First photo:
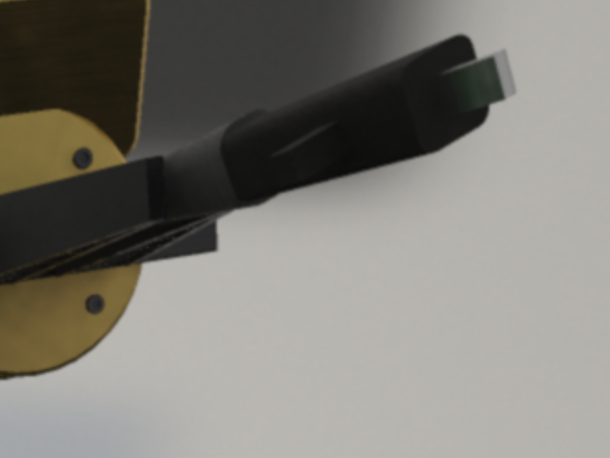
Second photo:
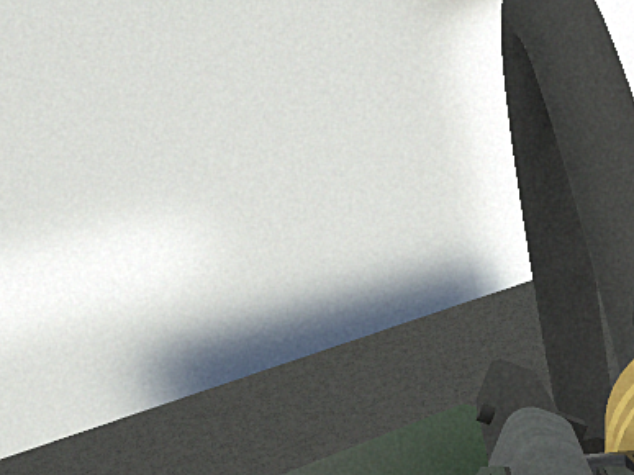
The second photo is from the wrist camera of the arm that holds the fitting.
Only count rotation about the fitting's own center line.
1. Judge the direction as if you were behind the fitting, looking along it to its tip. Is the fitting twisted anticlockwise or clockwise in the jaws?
Clockwise

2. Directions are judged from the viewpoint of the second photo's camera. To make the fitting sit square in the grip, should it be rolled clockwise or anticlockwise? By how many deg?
20° anticlockwise
